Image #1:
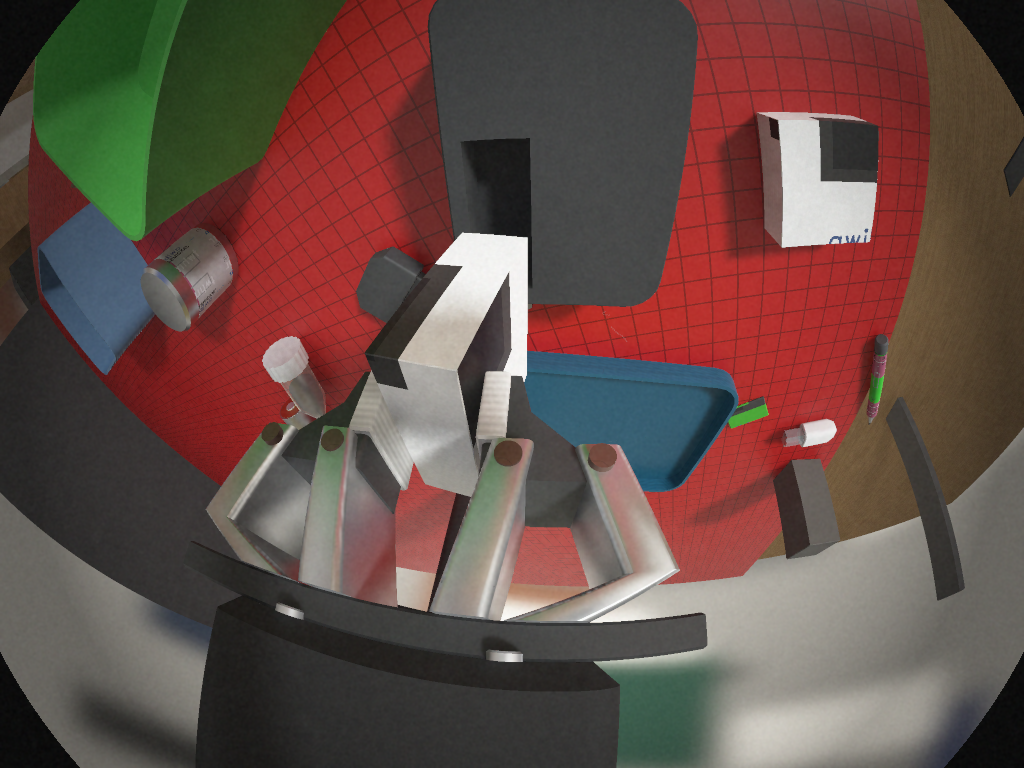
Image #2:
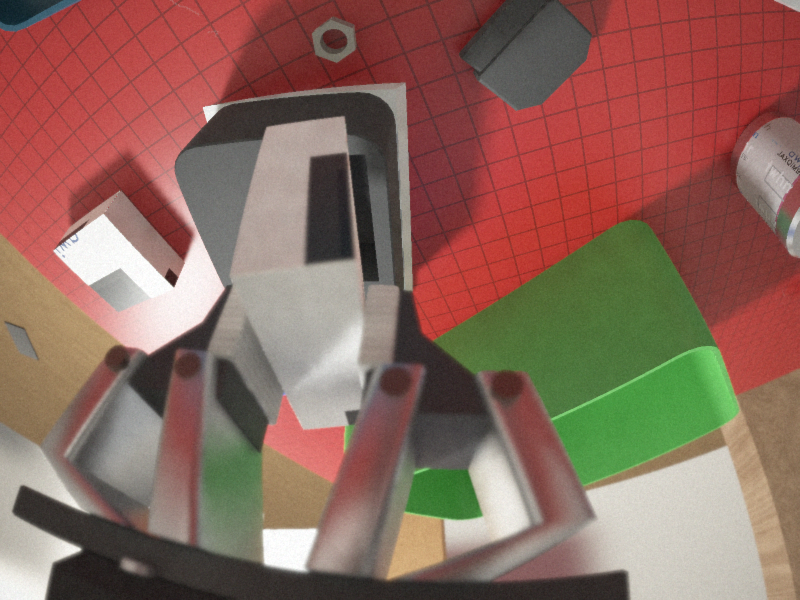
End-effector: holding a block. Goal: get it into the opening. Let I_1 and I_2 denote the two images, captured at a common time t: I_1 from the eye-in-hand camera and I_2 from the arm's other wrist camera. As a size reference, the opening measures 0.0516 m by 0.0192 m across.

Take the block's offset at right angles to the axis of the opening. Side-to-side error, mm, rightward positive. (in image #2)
-8 mm

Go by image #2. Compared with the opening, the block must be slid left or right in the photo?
Right

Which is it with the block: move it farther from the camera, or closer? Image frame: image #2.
Move it farther from the camera, 20 mm.

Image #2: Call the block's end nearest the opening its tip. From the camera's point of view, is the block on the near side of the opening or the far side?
The near side.

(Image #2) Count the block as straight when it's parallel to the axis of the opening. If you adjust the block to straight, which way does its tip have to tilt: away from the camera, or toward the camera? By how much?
Toward the camera, 4 degrees

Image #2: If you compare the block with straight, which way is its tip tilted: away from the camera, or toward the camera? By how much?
Away from the camera, 4 degrees

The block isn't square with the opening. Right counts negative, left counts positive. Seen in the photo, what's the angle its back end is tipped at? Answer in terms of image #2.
-11°

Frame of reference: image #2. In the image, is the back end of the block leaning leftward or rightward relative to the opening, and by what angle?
Rightward, 11°
